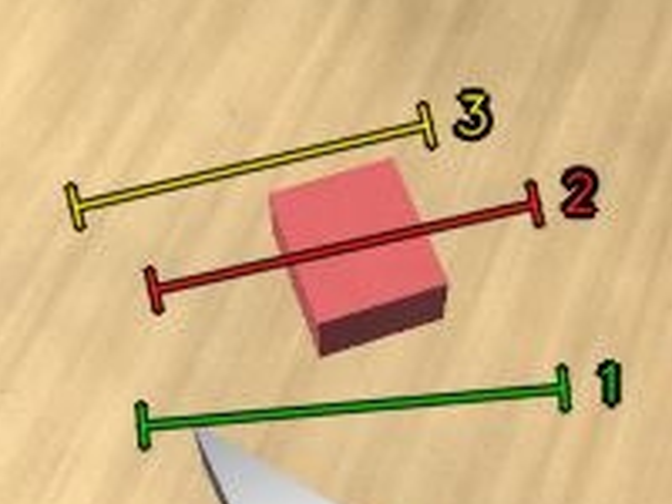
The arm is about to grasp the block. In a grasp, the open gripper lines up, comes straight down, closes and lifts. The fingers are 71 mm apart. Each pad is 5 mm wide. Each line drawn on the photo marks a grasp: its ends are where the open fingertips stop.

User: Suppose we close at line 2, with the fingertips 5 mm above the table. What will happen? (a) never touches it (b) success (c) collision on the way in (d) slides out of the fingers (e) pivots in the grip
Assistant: b
